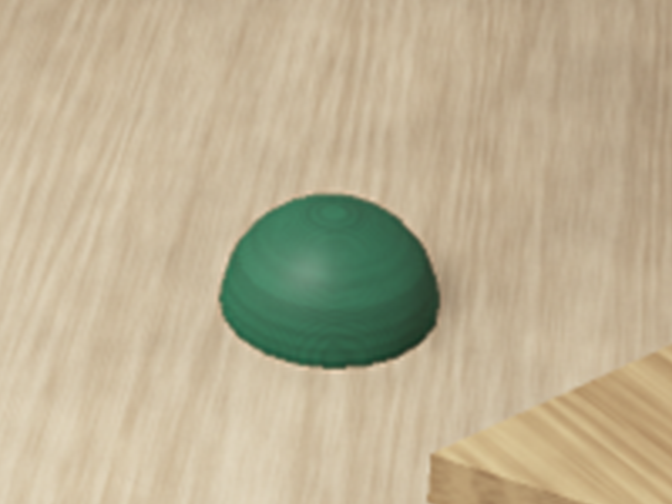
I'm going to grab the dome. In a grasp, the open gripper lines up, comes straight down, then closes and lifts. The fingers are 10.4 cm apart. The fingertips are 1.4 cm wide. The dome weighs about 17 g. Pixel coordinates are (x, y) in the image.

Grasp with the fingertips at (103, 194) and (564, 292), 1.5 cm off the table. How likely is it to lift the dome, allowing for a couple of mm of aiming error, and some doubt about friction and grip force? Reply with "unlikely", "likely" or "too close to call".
unlikely
